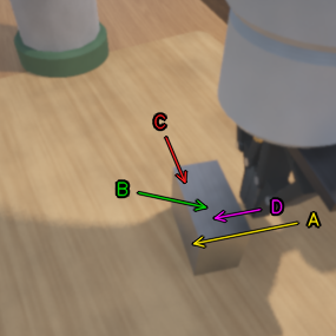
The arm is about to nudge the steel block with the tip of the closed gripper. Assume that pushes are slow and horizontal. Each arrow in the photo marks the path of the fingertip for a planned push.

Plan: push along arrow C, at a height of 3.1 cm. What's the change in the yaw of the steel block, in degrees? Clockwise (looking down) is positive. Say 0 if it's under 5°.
-6
